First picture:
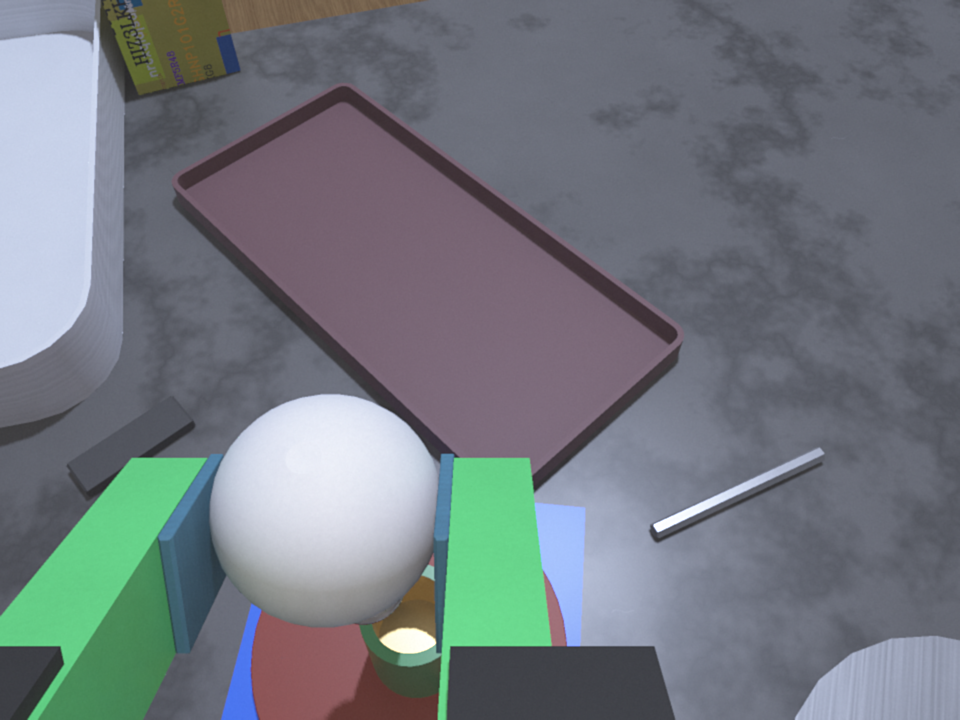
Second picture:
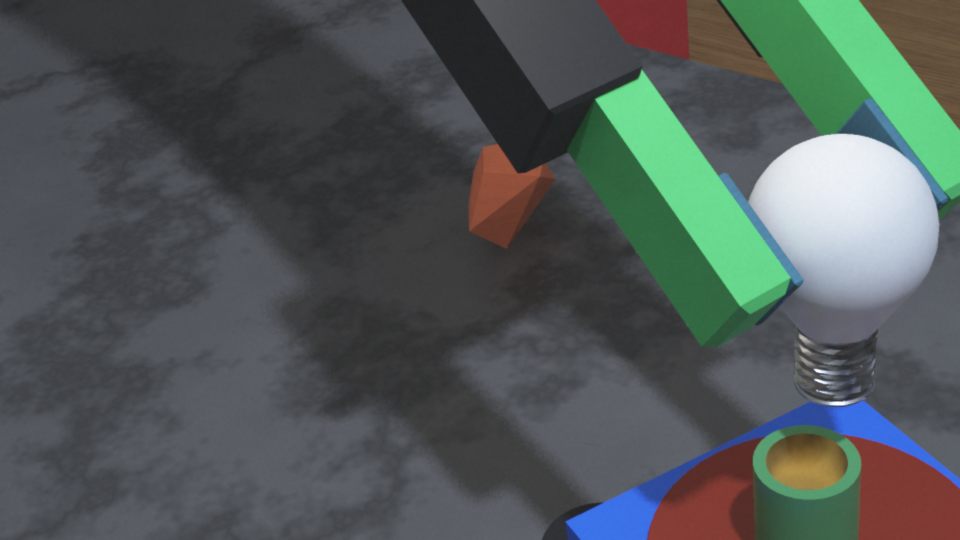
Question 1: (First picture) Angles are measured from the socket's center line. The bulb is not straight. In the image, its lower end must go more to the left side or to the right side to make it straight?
left
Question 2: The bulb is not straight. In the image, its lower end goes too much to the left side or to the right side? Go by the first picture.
right
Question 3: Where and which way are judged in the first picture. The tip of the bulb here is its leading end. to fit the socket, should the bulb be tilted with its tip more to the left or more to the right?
left
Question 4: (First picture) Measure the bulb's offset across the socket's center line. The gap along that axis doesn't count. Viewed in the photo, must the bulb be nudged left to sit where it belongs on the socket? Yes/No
No
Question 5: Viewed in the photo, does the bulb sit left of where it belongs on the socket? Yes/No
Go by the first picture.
Yes
